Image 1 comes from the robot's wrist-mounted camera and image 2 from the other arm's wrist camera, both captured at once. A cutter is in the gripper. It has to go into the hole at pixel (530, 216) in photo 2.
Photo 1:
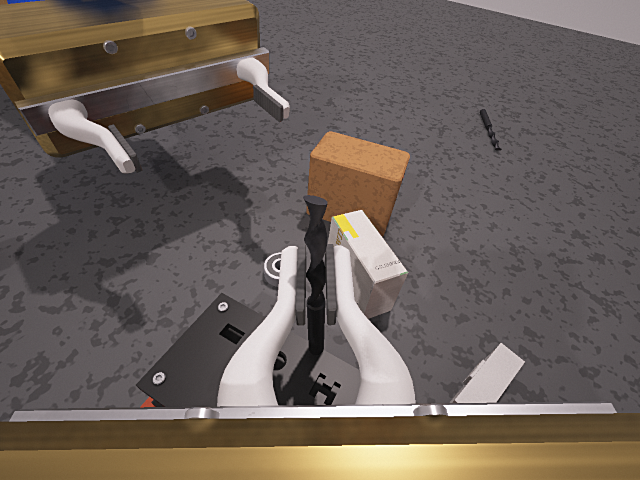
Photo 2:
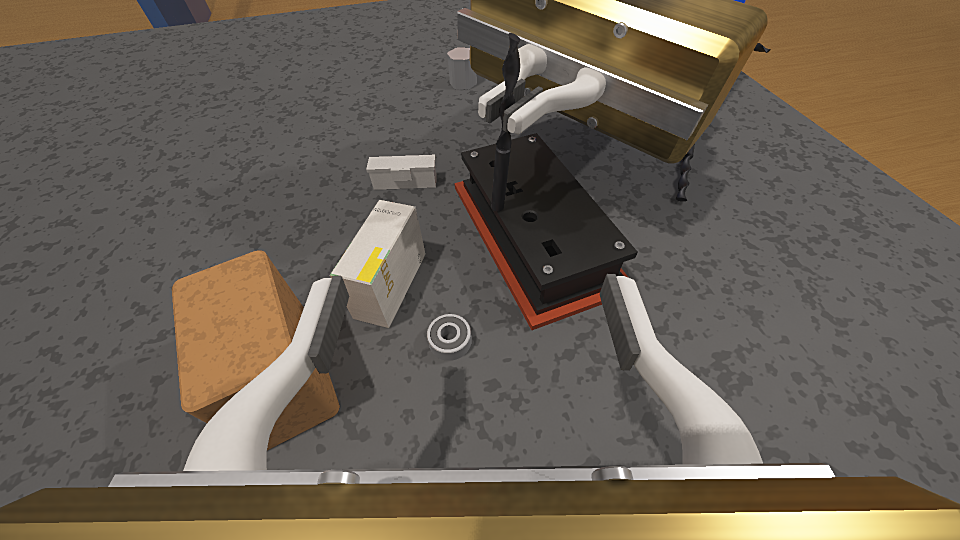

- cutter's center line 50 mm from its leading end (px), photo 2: [507, 109]
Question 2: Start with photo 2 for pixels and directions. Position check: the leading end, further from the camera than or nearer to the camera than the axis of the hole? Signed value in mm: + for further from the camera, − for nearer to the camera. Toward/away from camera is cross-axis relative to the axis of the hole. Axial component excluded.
4.3
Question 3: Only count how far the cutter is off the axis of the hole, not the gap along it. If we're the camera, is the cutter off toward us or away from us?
away from us
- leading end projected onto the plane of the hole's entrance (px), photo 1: [316, 348]
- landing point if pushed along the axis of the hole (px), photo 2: [497, 208]
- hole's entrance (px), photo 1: [276, 360]
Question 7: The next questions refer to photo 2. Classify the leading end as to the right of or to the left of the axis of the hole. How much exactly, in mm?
left, 15.1 mm
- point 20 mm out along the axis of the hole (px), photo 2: [533, 181]
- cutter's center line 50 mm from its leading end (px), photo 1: [315, 268]
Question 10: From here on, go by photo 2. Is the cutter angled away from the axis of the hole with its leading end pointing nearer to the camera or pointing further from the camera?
further
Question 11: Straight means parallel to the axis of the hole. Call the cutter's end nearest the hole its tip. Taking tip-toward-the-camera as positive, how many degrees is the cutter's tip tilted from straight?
-2 degrees
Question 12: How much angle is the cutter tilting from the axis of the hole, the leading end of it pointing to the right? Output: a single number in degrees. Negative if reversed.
-4
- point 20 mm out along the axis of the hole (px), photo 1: [275, 335]
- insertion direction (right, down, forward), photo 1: [-0.08, 0.68, 0.73]
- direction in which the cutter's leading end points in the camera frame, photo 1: [-0.01, 0.68, 0.73]
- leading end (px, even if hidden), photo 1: [316, 348]
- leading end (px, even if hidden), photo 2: [497, 207]
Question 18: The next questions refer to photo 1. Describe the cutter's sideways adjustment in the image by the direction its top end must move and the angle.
Right, 4°
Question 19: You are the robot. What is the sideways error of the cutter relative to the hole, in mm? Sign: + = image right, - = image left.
+14.8 mm
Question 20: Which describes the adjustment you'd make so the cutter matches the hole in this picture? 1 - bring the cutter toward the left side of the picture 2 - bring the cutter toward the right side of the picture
1
